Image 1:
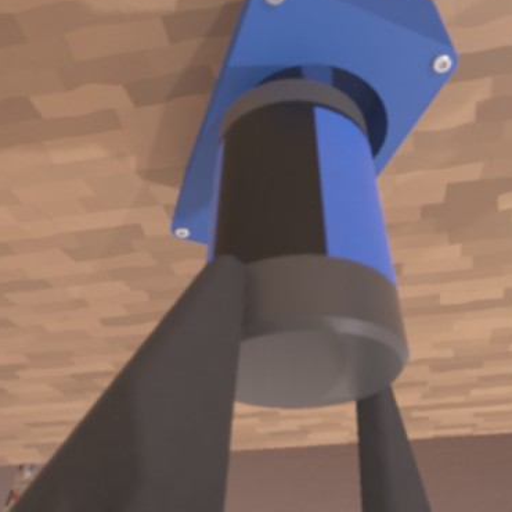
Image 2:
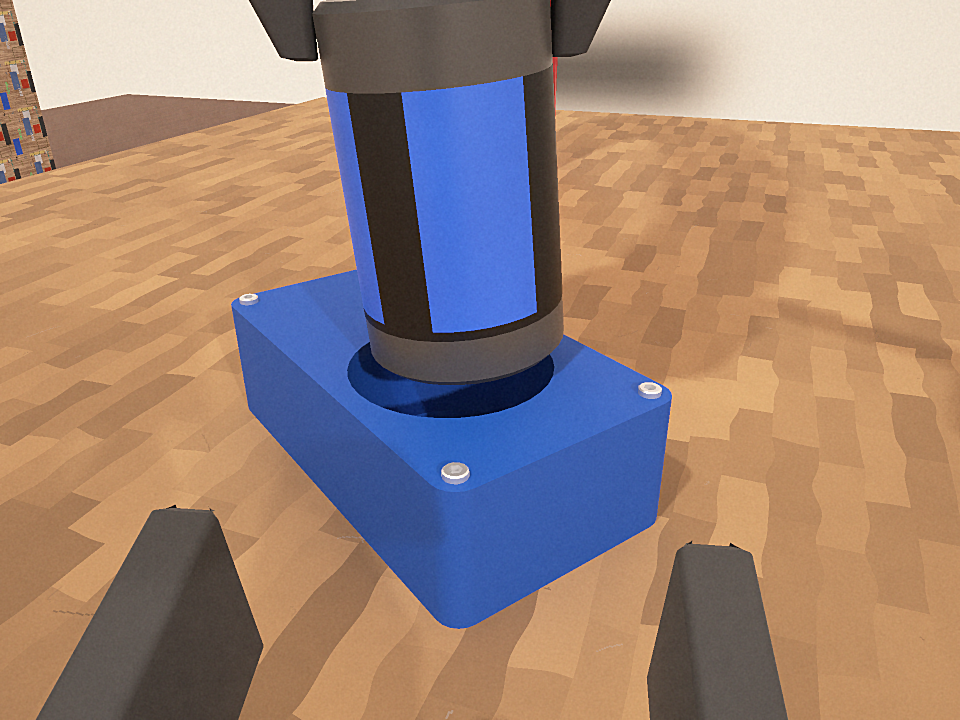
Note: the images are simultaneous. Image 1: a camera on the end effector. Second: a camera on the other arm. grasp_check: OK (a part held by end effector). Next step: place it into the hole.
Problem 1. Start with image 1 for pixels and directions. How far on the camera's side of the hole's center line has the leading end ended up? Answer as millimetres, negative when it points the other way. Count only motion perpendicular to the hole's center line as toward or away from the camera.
1

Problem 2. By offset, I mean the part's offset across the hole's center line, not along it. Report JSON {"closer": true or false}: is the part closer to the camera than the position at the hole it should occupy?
{"closer": true}

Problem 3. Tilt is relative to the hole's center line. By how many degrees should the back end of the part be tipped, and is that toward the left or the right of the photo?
3°, toward the left.

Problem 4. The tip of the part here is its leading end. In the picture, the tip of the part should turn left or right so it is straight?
right

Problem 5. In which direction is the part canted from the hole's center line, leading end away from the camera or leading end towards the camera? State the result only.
towards

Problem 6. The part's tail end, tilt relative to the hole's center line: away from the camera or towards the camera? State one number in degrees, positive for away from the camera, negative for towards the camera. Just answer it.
4
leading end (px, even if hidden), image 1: [293, 135]
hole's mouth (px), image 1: [312, 130]
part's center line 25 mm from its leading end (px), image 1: [295, 189]
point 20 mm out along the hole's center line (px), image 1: [313, 168]
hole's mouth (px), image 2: [451, 364]
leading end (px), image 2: [467, 341]
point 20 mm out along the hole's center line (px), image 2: [449, 291]
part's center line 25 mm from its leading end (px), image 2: [457, 249]
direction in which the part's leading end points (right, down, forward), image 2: [0.09, 0.88, 0.46]
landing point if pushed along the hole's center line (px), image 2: [467, 354]
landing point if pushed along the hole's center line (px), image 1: [293, 128]

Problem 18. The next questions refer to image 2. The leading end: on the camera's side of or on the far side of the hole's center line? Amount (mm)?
5 mm to the far side

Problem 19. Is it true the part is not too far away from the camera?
No
